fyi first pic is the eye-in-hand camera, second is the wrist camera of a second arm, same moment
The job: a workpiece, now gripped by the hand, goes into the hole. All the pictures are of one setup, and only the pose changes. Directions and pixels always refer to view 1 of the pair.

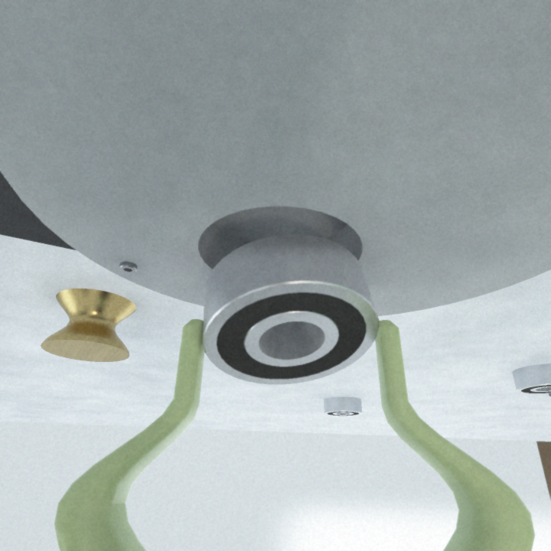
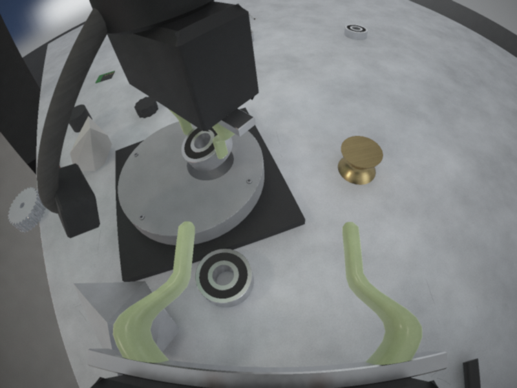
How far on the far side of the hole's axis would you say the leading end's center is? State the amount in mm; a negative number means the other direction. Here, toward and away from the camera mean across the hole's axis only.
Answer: 4.3

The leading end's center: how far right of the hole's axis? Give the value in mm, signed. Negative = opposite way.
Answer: 1.4

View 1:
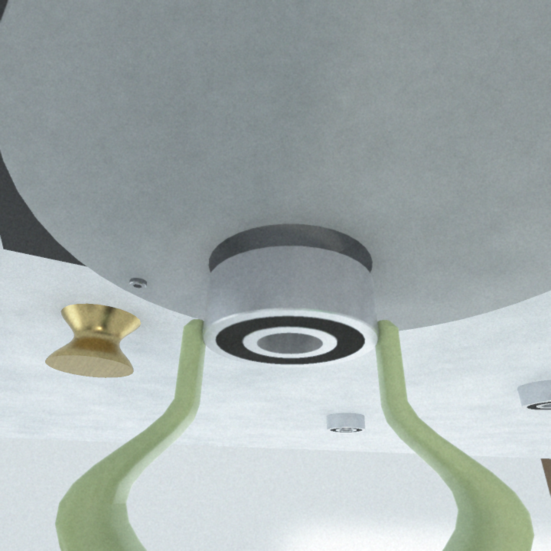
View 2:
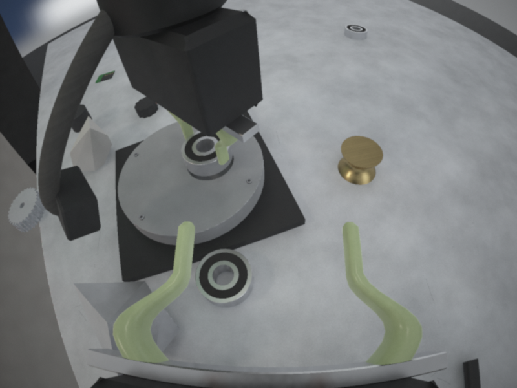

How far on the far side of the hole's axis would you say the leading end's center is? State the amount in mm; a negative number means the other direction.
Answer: 0.0

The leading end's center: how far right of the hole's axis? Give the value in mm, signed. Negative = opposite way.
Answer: 0.0

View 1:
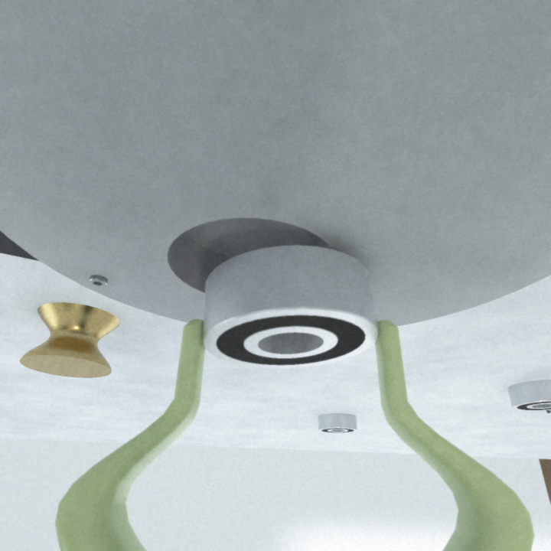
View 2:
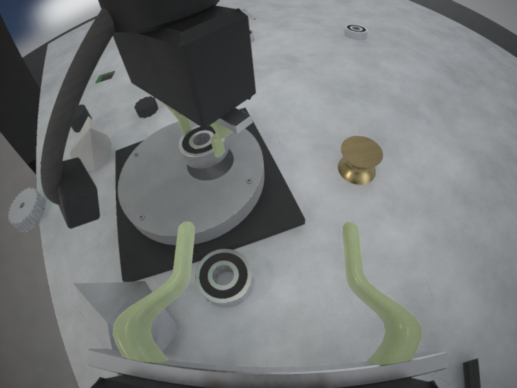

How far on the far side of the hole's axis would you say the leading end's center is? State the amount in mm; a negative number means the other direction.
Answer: 3.1

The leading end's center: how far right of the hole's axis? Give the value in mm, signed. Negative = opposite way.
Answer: 8.7

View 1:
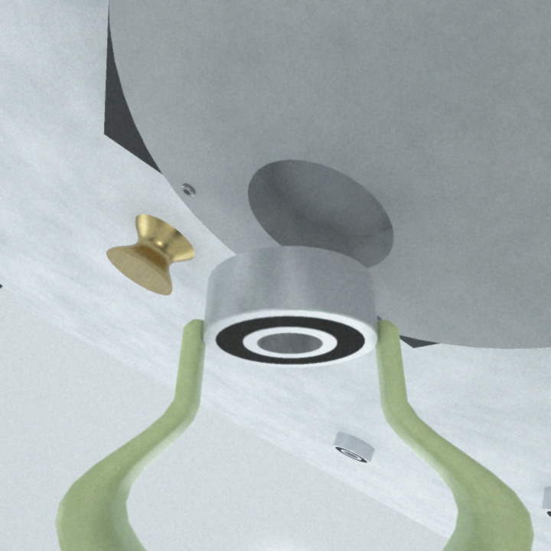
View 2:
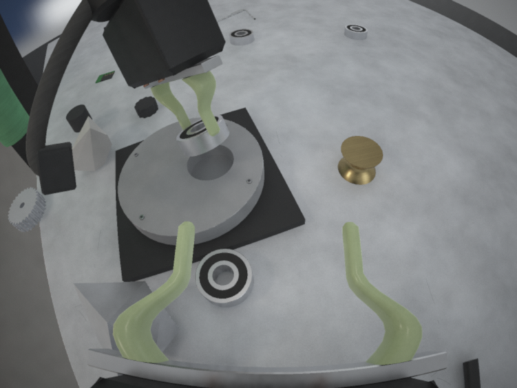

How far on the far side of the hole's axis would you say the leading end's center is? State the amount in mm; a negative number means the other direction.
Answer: 2.3

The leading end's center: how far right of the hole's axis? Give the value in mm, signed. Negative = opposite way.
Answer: 1.9

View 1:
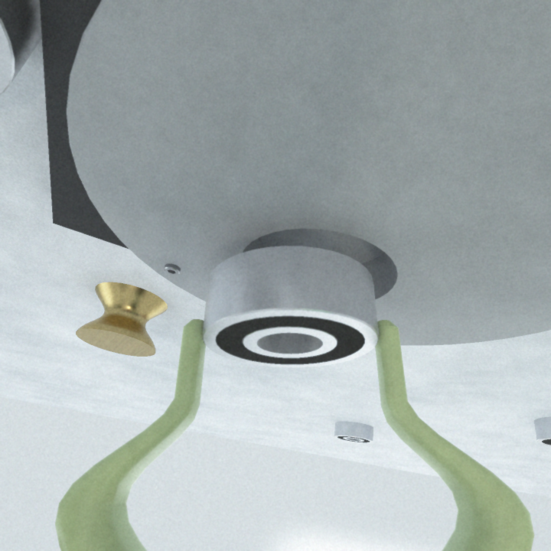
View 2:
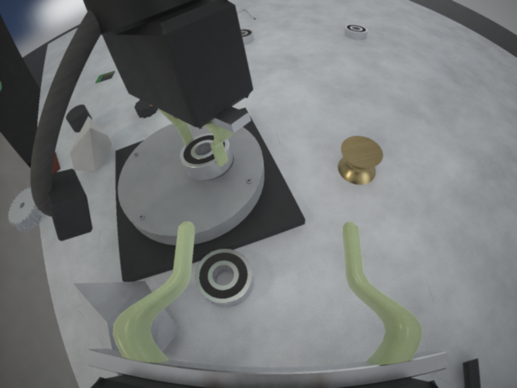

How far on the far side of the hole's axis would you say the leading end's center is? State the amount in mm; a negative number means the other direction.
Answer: -4.0

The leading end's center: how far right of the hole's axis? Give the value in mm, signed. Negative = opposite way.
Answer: -6.2
